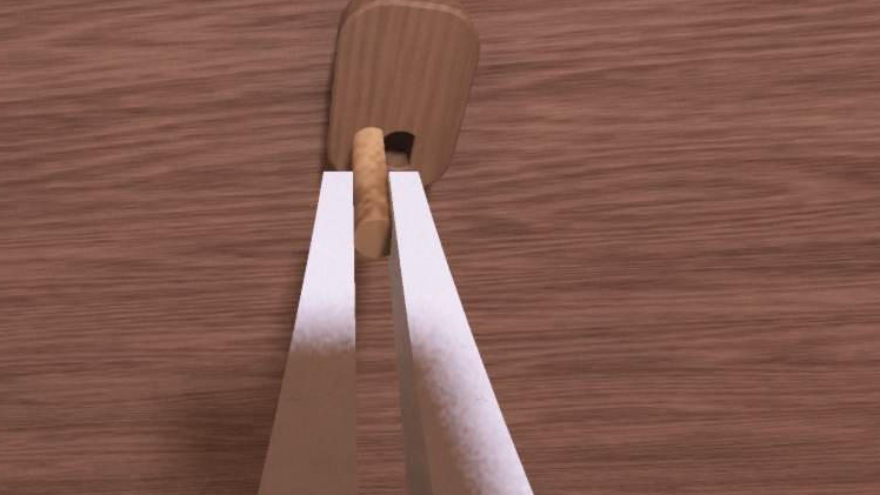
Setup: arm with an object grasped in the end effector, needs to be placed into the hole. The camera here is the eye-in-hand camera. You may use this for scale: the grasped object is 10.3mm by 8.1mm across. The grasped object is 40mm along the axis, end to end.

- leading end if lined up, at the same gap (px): [399, 151]
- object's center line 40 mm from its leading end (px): [377, 238]
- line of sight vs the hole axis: 30°
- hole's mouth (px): [399, 151]
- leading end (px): [370, 144]

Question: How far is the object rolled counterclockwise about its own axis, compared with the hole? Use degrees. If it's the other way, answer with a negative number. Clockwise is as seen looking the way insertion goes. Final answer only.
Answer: 6

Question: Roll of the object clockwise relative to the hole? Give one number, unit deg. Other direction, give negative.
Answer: -6

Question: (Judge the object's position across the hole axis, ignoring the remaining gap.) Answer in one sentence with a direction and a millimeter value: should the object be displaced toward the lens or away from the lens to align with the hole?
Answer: It should be displaced 3.2 mm away from the lens.
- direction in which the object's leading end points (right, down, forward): [0.00, -0.61, 0.80]
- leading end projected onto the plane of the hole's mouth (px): [370, 144]

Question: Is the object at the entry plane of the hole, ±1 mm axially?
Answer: yes
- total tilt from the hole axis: 0°
